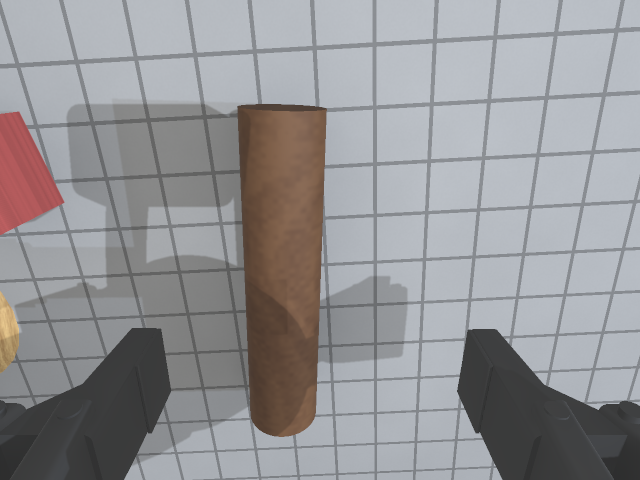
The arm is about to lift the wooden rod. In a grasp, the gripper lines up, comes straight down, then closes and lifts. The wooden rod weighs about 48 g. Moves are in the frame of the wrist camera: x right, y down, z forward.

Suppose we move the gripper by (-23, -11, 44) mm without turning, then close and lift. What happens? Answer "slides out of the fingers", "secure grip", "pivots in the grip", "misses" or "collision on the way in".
secure grip
